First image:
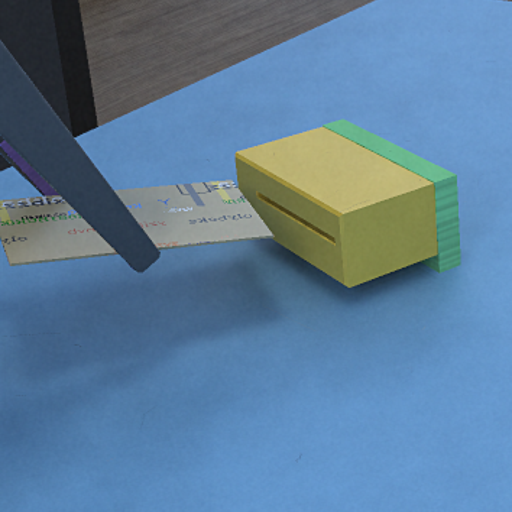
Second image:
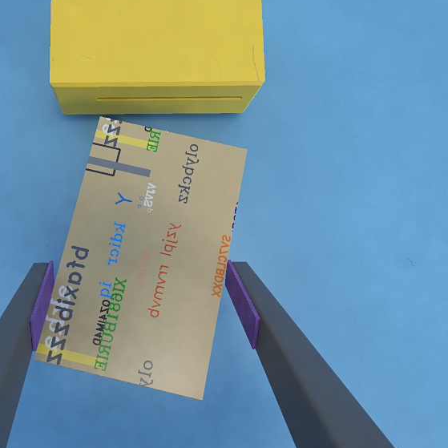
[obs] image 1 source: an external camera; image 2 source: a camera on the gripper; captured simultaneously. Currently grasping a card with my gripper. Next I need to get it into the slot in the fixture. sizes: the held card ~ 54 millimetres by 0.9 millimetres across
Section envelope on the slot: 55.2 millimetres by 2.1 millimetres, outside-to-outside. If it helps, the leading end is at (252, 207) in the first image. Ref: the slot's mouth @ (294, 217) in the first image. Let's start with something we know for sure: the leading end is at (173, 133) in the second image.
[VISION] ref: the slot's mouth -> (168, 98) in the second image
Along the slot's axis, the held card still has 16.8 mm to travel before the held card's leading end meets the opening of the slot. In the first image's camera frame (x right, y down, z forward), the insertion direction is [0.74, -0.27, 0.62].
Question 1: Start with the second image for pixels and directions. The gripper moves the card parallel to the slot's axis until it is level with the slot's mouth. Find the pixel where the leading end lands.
(172, 88)

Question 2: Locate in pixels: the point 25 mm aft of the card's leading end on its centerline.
(158, 198)

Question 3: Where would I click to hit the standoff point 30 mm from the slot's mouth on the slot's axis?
(170, 174)

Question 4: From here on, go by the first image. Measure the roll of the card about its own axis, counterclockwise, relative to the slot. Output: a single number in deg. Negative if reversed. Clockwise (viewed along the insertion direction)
-1

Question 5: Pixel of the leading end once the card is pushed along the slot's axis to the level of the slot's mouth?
(292, 194)

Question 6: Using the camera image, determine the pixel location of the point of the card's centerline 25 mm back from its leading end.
(182, 214)

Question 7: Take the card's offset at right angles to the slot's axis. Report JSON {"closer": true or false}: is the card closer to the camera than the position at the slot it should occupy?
{"closer": true}

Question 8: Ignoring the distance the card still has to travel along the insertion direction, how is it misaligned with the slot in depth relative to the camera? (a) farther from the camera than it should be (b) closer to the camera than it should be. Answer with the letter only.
b

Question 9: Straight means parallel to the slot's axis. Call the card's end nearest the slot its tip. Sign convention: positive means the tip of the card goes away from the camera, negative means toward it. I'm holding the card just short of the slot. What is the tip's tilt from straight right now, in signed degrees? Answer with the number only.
-9

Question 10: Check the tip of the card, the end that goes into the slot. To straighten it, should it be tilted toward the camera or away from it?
Away from it

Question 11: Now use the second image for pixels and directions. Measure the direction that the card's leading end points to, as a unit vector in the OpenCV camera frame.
[0.23, -0.94, 0.24]

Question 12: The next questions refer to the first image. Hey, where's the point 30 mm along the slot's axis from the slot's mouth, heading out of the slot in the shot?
(221, 241)

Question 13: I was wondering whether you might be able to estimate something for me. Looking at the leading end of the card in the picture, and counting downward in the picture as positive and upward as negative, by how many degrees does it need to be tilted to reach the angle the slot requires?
-12°
